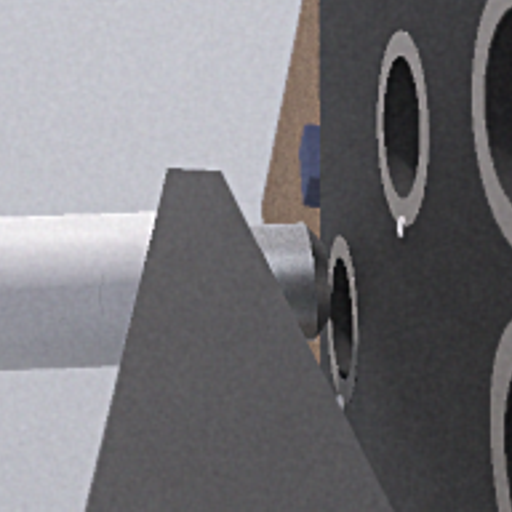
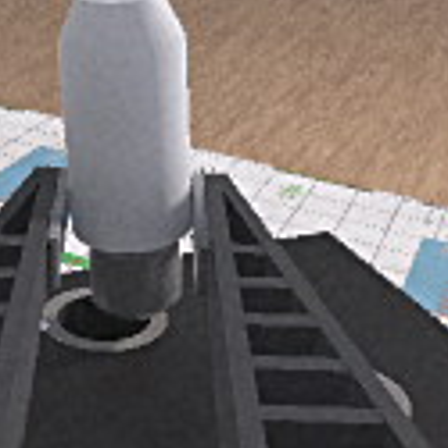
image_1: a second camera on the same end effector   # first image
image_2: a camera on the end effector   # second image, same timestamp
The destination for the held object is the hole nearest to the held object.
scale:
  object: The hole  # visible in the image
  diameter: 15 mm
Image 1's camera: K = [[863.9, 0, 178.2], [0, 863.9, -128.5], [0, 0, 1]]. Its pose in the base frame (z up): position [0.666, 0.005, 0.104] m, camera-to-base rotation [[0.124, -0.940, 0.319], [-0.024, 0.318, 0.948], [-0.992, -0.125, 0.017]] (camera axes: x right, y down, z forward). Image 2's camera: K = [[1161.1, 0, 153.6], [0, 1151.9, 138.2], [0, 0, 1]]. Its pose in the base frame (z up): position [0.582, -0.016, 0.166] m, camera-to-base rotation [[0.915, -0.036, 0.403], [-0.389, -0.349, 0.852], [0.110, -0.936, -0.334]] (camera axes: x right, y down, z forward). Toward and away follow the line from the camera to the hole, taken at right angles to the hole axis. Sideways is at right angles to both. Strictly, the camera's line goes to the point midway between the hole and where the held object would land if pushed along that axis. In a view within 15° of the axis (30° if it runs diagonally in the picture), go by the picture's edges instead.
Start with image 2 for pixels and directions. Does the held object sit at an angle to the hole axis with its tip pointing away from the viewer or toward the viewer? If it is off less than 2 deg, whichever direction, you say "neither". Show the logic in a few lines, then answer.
If it were straight, the held object would be seen about 61° from end-on
It's seen about 60° from end-on
Its back end leans 61 - 60 = 1° toward the viewer, so its tip points away from the viewer
So: neither

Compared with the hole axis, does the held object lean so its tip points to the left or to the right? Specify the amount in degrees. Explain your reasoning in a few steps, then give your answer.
Tip at [136, 303]
30 mm back along its center line: [126, 130]
If it were straight, that would be at [144, 129]
The difference has a component of 17.6 px to the left
At about 6.67 px/mm, that's 17.6 / 6.67 = 2.6 mm
Its back end leans asin(2.6 / 30) = 5° that way, so its tip points to the right
So: 5 deg right

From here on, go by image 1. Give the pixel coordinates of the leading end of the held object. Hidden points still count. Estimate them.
[323, 279]

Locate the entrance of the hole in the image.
[341, 316]

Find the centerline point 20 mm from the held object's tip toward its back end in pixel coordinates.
[176, 285]

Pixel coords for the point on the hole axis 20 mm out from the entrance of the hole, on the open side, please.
[195, 309]

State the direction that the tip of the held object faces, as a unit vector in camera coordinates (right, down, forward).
[1.00, -0.03, 0.01]

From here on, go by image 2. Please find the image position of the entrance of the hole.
[103, 317]

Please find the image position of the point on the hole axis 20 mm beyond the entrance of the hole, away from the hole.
[107, 204]

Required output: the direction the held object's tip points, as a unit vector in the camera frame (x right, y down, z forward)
[0.05, 0.93, 0.37]

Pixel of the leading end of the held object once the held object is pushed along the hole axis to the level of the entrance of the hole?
[136, 319]

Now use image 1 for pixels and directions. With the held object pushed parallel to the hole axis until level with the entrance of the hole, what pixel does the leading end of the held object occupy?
[344, 280]
